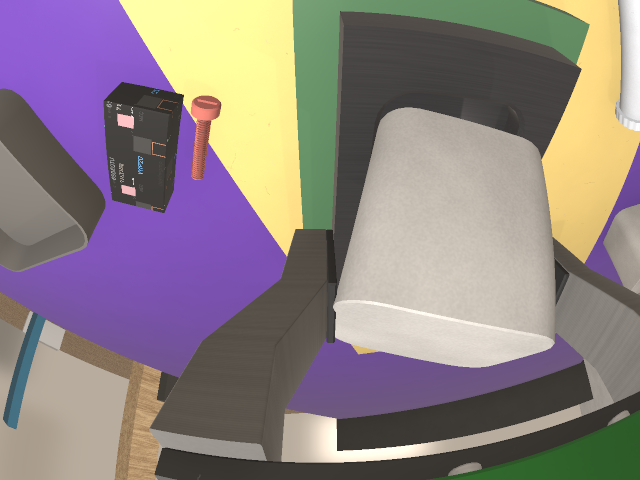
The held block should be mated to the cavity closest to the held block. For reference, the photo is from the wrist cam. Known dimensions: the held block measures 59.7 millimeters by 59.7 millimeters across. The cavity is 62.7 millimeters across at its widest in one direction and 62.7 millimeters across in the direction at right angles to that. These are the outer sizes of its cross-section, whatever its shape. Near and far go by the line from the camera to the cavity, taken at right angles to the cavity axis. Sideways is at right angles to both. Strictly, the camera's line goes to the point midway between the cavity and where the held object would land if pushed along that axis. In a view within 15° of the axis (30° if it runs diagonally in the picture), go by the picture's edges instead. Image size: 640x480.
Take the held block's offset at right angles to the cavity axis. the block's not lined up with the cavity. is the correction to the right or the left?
to the right

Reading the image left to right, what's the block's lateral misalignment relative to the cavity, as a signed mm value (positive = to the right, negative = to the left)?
-1.2 mm

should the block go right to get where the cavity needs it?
yes

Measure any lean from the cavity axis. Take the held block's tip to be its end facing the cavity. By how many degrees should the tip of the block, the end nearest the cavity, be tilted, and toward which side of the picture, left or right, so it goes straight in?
19° to the left

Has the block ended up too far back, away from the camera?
No
